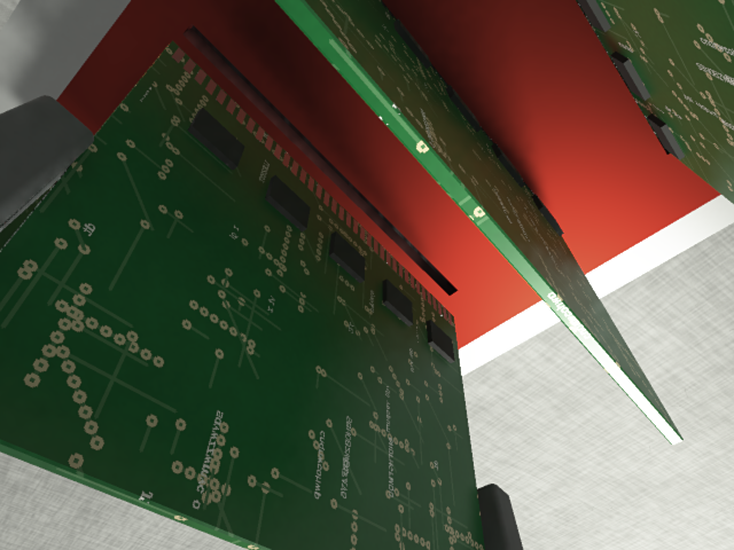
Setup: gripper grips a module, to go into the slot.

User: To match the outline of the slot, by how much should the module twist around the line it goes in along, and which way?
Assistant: Anticlockwise, 2.9°.
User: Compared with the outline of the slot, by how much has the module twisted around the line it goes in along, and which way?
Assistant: Clockwise, 2.9°.
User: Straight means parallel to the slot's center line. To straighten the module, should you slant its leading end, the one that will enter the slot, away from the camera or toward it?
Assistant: away
